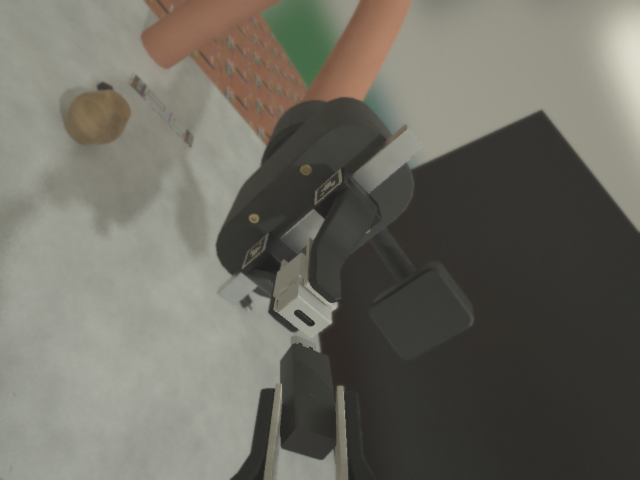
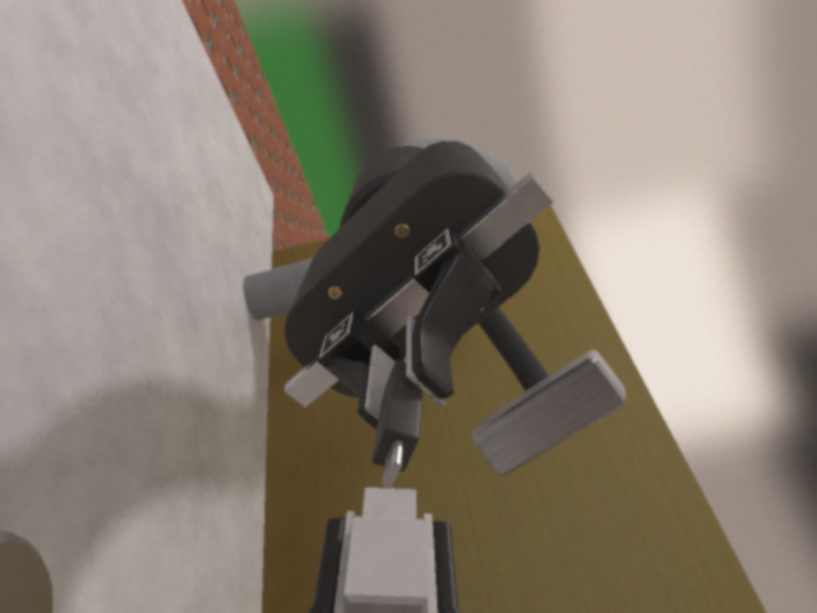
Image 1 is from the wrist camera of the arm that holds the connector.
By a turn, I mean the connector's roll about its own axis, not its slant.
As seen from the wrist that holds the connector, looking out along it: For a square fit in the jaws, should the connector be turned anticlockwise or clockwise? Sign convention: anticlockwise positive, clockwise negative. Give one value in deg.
29
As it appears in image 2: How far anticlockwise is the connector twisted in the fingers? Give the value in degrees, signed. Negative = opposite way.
29
